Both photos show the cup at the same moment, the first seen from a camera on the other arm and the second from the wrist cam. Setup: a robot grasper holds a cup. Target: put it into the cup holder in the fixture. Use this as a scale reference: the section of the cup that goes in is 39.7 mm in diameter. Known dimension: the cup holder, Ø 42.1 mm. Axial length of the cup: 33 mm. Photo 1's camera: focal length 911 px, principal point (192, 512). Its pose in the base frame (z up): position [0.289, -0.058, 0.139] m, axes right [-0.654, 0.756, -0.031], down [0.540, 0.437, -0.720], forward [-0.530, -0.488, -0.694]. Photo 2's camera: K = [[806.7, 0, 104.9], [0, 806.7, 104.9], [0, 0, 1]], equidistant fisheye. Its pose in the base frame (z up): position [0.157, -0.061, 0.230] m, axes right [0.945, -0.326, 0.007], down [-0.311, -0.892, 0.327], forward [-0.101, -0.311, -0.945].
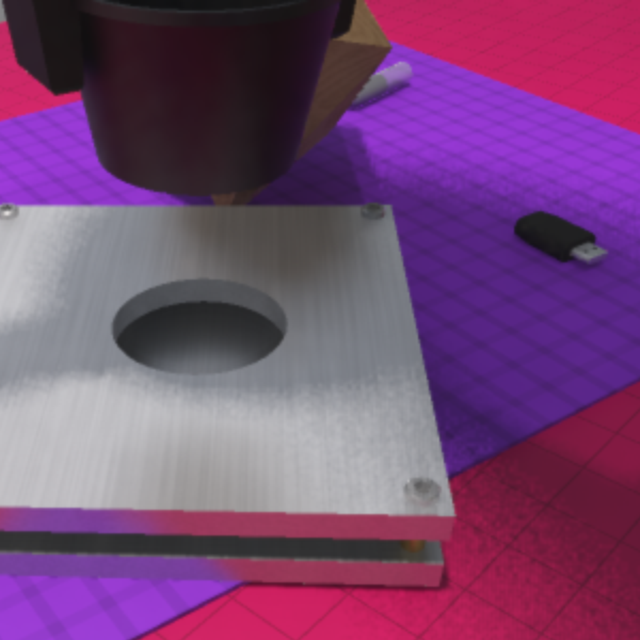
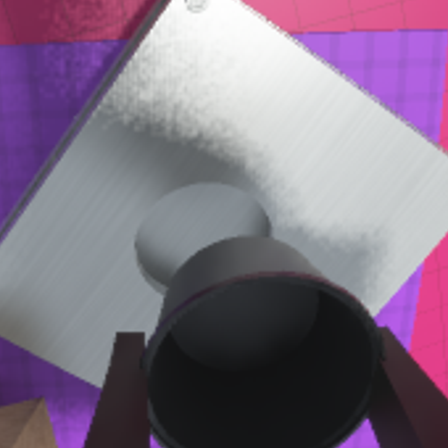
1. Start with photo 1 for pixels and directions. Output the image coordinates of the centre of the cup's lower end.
(196, 149)

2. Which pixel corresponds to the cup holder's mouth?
(199, 323)

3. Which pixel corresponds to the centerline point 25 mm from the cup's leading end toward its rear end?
(197, 10)

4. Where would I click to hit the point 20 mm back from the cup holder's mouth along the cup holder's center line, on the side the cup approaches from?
(196, 246)

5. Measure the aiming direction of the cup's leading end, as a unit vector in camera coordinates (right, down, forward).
[0.00, 0.70, 0.71]

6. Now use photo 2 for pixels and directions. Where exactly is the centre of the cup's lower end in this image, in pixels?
(243, 307)

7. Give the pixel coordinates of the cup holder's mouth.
(204, 246)

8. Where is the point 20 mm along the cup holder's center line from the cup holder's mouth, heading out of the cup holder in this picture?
(212, 281)

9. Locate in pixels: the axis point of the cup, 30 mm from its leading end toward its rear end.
(262, 378)

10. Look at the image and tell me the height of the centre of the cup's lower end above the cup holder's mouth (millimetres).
45.5 mm

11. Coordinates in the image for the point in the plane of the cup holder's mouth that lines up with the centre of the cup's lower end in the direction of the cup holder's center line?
(218, 222)

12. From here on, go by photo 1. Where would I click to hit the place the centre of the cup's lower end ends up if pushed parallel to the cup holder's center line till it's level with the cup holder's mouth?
(202, 344)

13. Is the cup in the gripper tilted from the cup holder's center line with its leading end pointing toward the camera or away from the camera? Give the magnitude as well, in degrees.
Away, 1°

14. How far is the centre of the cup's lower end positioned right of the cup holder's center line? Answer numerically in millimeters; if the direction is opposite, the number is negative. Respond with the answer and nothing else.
0.5

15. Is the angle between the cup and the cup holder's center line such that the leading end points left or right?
Left

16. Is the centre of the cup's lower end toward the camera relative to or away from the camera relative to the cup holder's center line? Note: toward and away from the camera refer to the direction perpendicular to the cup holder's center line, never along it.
Toward

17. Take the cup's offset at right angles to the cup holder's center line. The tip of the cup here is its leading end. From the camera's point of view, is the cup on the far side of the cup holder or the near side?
The near side
